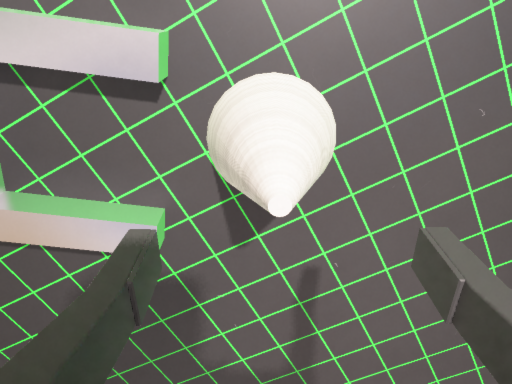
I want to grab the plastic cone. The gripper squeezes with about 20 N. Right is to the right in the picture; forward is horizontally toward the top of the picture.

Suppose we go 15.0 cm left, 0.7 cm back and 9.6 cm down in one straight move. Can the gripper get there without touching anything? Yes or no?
No
